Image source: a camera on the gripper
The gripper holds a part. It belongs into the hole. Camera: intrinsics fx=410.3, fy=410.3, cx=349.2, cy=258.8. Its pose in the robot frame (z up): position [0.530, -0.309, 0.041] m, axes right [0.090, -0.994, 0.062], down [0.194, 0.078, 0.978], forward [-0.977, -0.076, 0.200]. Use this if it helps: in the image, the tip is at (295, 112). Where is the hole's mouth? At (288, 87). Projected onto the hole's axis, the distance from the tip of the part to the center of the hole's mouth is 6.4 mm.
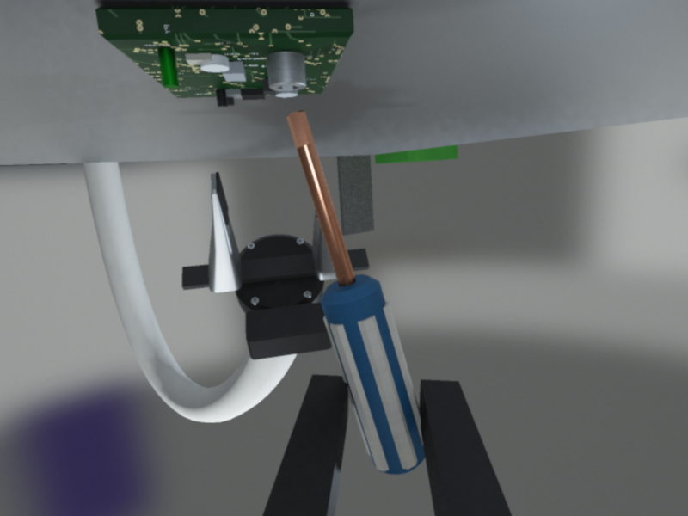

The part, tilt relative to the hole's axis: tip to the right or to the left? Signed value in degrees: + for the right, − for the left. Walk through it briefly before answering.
Tip at (295, 112)
50 mm back along its center line: (342, 266)
If it were straight, that would be at (308, 273)
The difference has a component of 34.0 px to the right
At about 3.04 px/mm, that's 34.0 / 3.04 = 11.2 mm
Its tail end leans asin(11.2 / 50) = 13° that way, so its tip points to the left
Answer: -13
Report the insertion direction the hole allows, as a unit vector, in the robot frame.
[0.00, 0.00, -1.00]
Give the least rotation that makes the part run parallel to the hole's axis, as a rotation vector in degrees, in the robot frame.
[-13, 1, 0]
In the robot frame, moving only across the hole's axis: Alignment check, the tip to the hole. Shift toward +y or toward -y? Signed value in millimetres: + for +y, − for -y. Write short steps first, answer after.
Move to the right ≈ -1.5 mm, along [-0.03, -1.00, 0.00]
Move away from the viewer ≈ -4.3 mm, along [-1.00, 0.03, 0.00]
y: -1.5 × -1.0 + -4.3 × 0.03 = 1.4 mm
Answer: 1.4
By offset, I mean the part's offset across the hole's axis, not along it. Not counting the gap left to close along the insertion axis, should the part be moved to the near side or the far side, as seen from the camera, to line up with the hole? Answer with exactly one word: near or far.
near
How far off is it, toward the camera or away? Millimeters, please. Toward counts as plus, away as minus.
-4.3 mm
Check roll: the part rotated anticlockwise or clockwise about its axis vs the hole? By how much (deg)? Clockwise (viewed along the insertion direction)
14 degrees anticlockwise
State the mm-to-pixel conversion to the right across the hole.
3.5
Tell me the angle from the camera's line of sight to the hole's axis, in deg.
78
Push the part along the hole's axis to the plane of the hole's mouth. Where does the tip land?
(293, 90)
